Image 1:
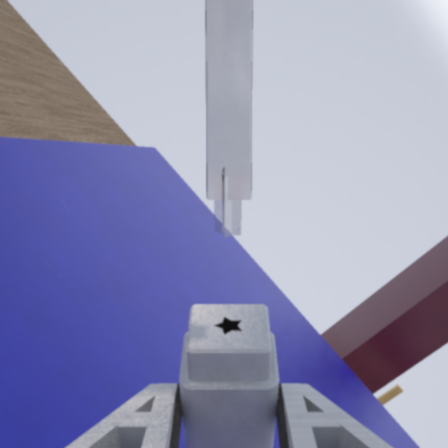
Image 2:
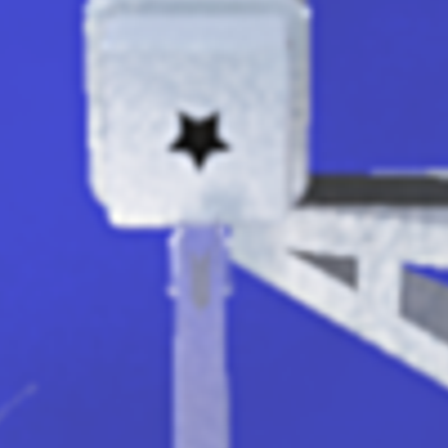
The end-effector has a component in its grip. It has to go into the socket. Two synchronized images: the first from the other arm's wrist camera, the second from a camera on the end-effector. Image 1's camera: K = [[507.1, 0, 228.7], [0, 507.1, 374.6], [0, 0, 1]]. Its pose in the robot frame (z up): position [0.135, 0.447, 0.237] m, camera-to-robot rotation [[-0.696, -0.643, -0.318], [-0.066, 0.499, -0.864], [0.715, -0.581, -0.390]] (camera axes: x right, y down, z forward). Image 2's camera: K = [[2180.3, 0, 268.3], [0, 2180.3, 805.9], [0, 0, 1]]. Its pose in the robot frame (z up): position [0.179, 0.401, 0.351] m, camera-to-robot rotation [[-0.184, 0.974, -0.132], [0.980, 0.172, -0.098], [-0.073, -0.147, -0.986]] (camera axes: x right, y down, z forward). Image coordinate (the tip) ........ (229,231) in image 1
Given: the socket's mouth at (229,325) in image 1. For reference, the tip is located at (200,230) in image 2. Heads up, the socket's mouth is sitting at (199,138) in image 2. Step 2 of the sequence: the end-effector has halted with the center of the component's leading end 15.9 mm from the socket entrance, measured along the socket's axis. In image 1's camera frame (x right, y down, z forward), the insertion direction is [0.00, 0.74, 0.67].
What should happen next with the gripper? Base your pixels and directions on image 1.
It's lined up and straight, so push it straight in.
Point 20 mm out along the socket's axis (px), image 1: (229,202)
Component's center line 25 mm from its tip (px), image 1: (229,7)
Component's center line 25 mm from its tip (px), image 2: (201,414)
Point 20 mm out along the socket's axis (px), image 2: (200,257)
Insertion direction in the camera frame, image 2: [-0.03, -0.61, 0.79]
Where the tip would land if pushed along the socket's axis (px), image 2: (199,138)
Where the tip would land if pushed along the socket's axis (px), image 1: (229,325)
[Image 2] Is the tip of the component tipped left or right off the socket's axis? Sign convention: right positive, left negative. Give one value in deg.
0
